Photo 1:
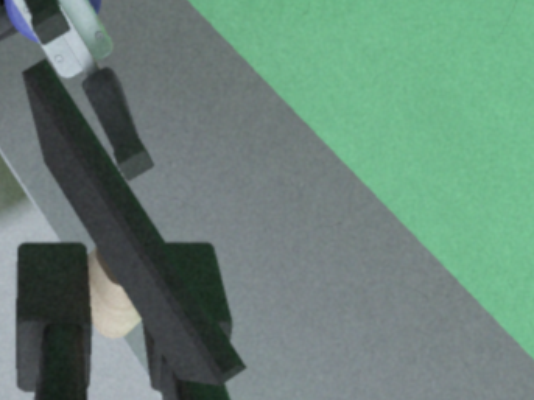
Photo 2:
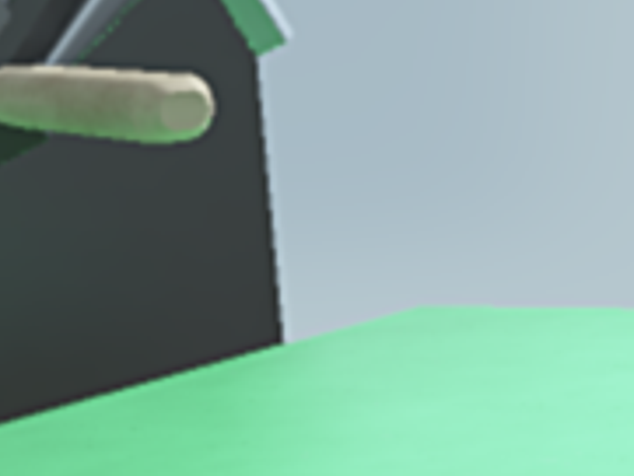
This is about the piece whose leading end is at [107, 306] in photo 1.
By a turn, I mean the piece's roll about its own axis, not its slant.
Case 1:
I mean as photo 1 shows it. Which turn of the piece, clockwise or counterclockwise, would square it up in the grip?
clockwise
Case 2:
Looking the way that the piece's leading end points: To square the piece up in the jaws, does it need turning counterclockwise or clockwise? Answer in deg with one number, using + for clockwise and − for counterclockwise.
31
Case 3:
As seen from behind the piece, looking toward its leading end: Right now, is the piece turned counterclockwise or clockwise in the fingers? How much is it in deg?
counterclockwise, 31 degrees
